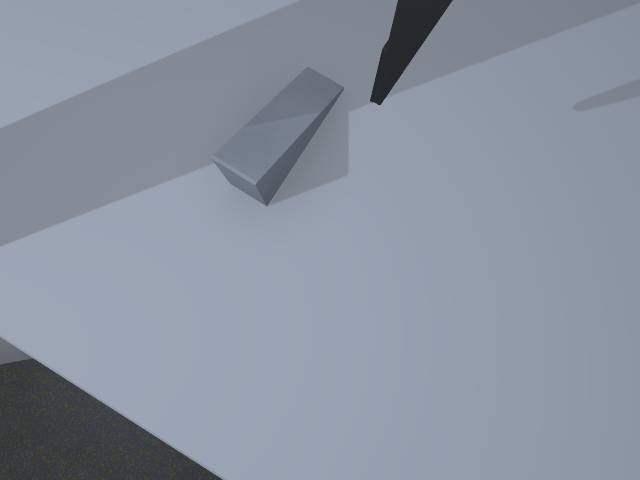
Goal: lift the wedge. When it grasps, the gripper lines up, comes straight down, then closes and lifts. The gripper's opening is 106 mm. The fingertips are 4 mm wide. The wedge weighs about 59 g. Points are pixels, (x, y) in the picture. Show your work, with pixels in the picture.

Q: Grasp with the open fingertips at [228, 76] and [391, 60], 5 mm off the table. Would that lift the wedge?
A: Way in: clear.
The fingers overlap it by 1 mm from their tips.
They meet a corner or a slope.
That's too steep for friction to hold.
Answer: No.
